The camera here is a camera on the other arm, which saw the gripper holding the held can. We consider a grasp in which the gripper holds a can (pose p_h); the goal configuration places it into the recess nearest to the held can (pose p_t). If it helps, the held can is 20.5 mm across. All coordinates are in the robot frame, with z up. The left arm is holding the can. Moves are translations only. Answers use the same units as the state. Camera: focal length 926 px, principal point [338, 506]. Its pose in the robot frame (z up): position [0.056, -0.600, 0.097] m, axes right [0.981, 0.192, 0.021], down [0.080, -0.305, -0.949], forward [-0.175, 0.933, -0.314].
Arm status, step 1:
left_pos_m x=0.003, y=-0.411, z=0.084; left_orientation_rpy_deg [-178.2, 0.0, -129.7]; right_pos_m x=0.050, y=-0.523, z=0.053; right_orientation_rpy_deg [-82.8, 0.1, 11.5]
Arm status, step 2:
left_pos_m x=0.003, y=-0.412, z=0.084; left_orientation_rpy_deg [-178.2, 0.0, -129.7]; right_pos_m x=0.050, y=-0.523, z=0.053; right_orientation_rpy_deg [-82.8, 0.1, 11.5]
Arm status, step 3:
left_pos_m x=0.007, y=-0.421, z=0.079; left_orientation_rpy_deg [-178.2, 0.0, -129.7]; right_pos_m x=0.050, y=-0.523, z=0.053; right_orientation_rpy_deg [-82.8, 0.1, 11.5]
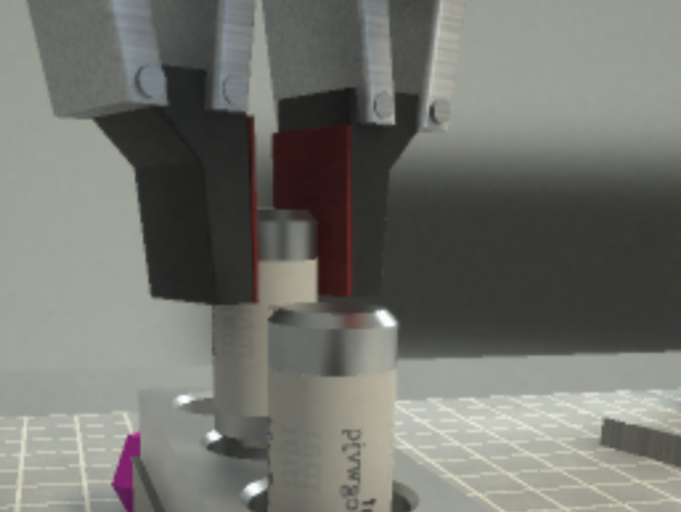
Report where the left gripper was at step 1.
x=0.003, y=-0.411, z=0.084
